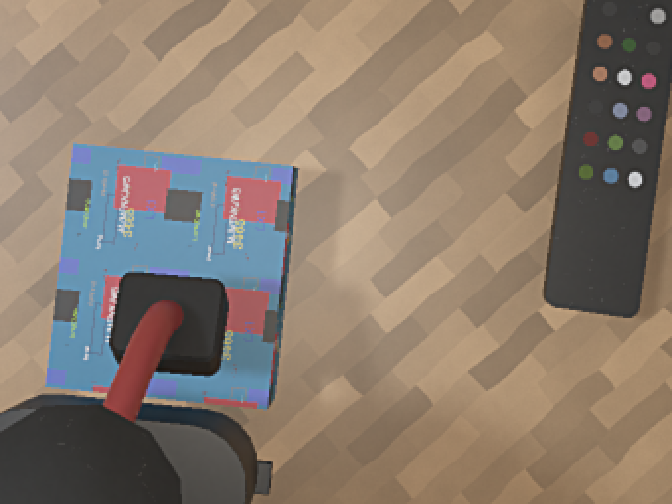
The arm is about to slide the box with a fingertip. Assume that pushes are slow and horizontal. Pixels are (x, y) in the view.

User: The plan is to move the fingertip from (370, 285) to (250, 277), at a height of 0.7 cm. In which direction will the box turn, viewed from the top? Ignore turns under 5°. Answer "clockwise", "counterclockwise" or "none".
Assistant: none
